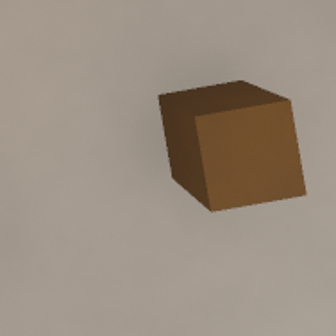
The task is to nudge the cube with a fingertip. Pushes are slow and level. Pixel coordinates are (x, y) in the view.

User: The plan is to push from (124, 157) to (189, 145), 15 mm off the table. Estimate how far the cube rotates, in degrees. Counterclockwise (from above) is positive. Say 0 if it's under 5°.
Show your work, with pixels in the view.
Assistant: In the view, it goes mostly right.
The center of mass is at (227, 141).
The push's line passes through the center of mass.
Pushing right, through the center of mass, slides it with almost no turn.
Answer: 0
